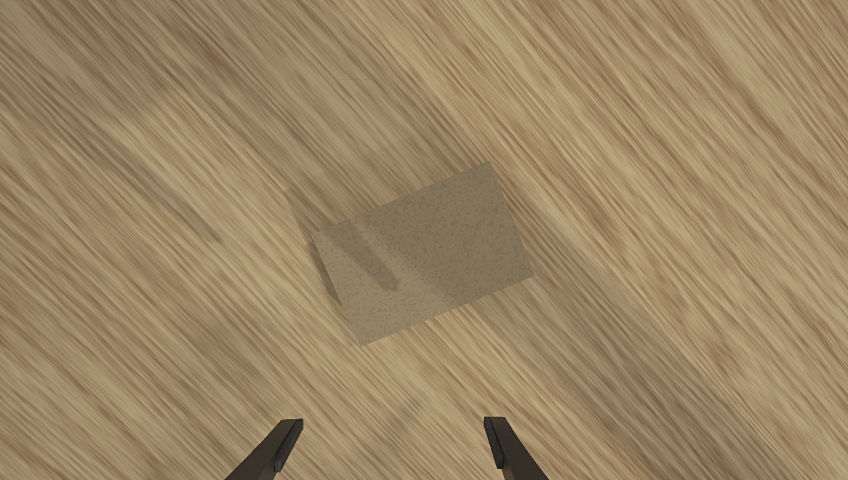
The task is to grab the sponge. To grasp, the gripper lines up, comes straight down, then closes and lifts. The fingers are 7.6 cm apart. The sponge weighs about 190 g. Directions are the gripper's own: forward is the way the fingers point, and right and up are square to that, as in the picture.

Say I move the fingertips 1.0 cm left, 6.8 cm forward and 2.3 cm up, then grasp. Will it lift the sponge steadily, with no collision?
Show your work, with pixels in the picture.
Open fingertips: (322, 320) and (446, 319)
Their height above the table: 1.7 cm
Way in: clear.
The fingers overlap it by 1.3 cm from their tips.
They meet a corner or a slope.
That's too steep for friction to hold.
Answer: No.

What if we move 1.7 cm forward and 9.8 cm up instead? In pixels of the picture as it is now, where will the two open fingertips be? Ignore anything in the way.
(310, 192) and (479, 192)

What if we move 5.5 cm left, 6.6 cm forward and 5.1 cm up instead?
(244, 276) and (372, 275)

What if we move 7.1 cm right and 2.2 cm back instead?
(482, 457) and (689, 454)

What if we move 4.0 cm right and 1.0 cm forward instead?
(399, 408) and (566, 407)
